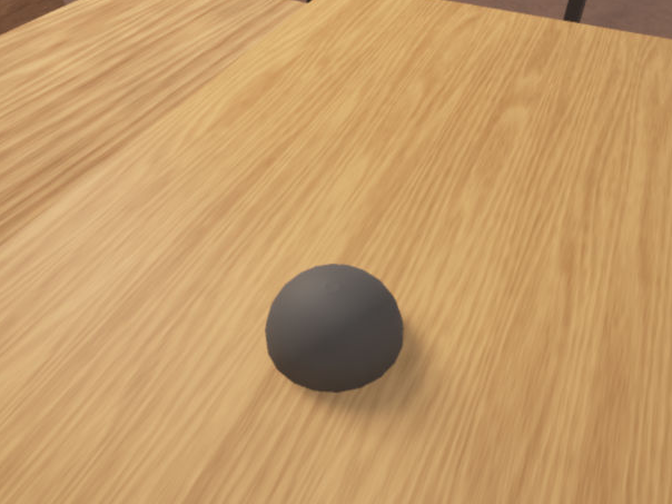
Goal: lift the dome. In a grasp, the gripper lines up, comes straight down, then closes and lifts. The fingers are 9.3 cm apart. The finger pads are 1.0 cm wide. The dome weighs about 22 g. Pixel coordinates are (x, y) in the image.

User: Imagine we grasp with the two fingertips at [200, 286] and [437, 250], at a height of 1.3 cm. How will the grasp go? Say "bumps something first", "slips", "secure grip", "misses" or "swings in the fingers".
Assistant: slips
